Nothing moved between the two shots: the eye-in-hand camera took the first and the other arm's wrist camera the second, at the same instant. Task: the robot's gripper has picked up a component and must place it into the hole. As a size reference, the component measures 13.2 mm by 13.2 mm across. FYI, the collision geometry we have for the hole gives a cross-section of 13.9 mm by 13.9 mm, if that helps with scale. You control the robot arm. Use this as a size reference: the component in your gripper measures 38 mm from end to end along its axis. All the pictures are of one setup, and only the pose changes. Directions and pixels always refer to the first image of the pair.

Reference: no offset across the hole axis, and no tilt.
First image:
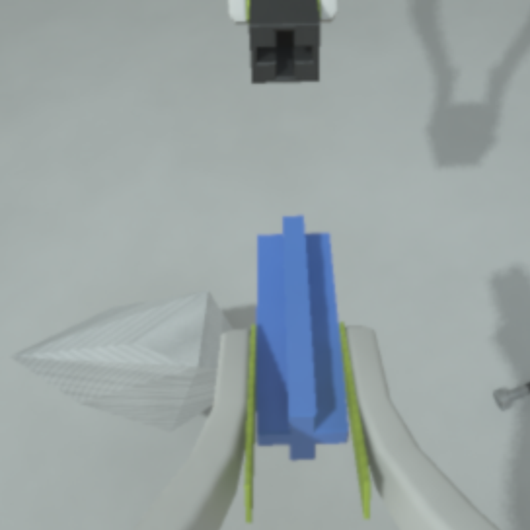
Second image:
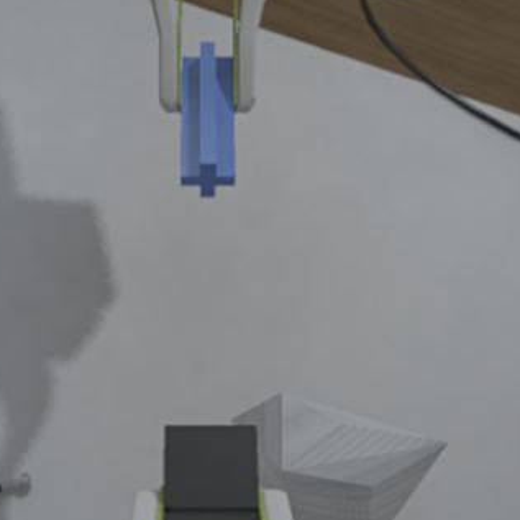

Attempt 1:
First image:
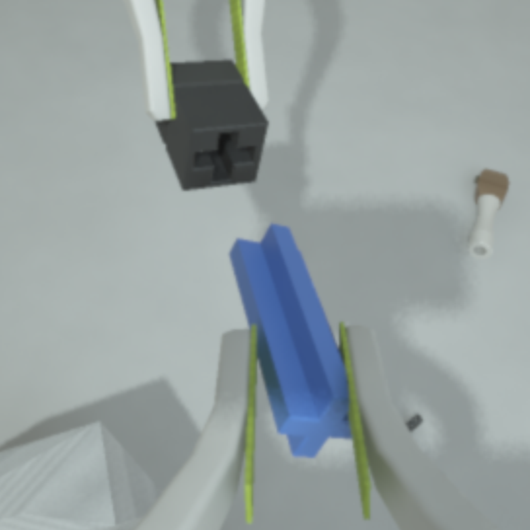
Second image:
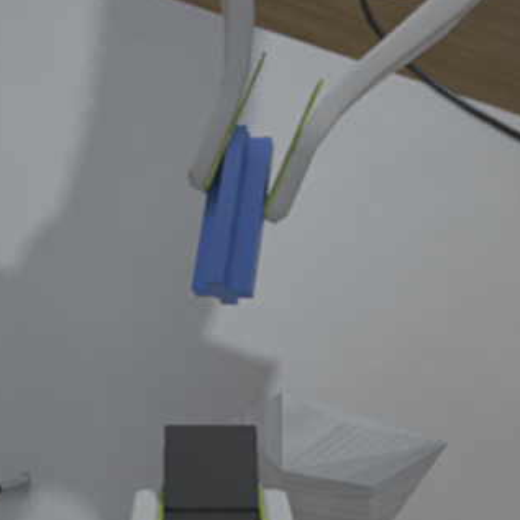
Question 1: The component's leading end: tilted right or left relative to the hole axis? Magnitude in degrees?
Right, 5°
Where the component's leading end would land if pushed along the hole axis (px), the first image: (215, 148)
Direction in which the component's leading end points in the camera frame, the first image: [-0.24, -0.54, 0.80]

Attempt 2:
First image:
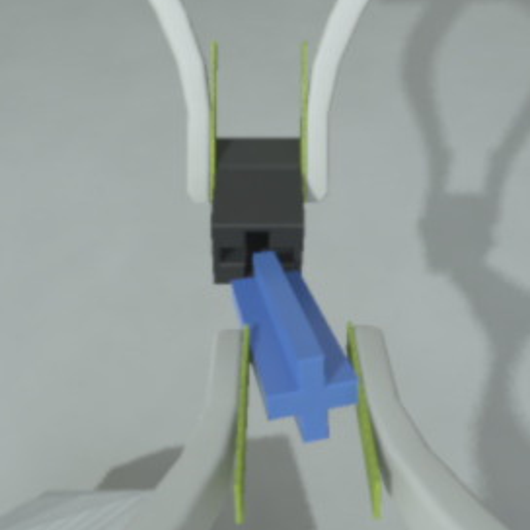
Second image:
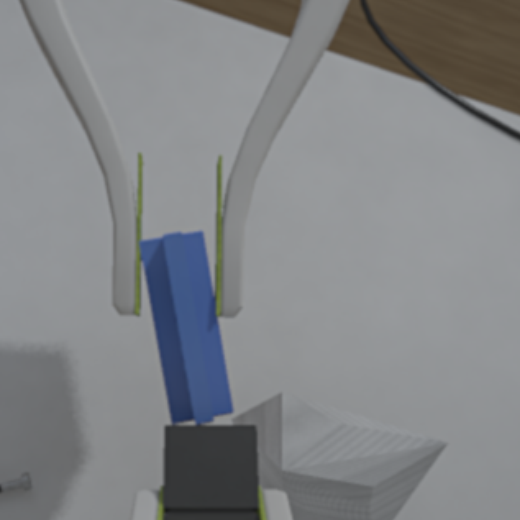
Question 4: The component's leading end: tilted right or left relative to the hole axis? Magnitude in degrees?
Left, 10°
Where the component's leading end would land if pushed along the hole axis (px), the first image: (265, 266)
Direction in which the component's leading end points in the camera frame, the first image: [-0.20, -0.24, 0.95]

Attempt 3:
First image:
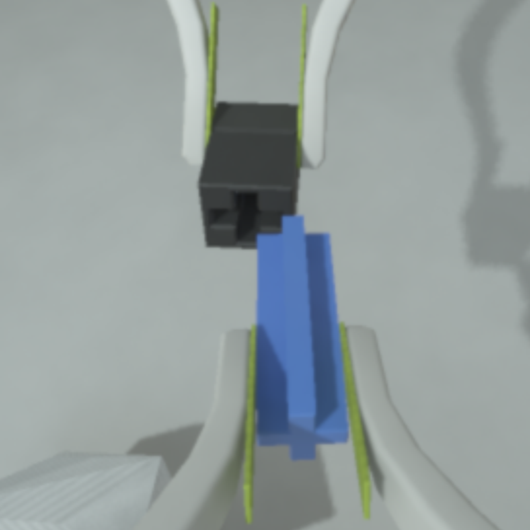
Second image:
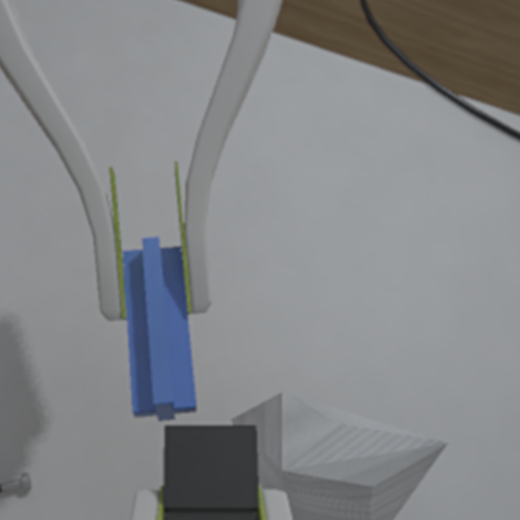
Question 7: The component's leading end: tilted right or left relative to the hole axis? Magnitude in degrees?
Left, 6°
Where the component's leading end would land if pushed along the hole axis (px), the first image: (294, 221)
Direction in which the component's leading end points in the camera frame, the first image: [-0.02, -0.65, 0.76]

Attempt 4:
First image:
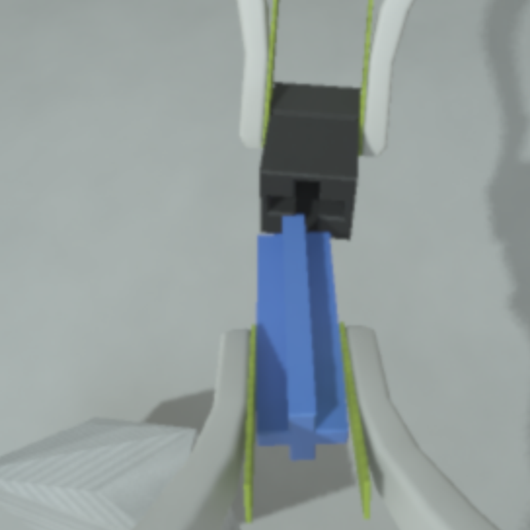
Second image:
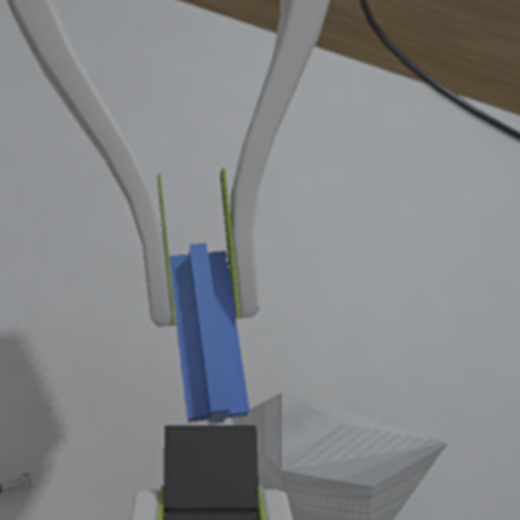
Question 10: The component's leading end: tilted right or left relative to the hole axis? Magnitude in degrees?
Left, 7°
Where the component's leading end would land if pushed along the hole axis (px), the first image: (295, 221)
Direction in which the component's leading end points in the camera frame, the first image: [-0.02, -0.65, 0.76]

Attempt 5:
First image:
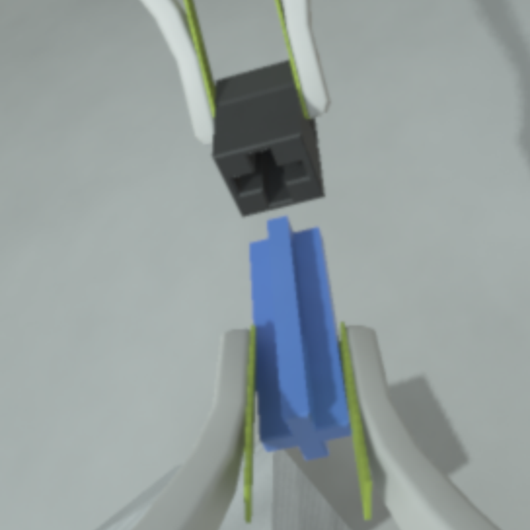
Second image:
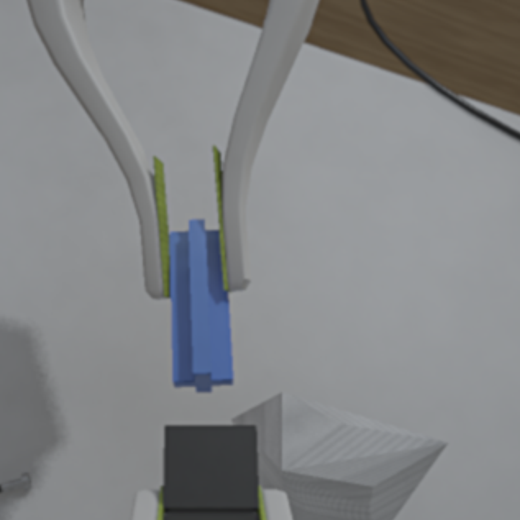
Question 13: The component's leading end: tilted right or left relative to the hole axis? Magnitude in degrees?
Left, 2°
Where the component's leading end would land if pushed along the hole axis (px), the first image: (283, 193)
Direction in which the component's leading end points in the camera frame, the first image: [-0.07, -0.64, 0.76]
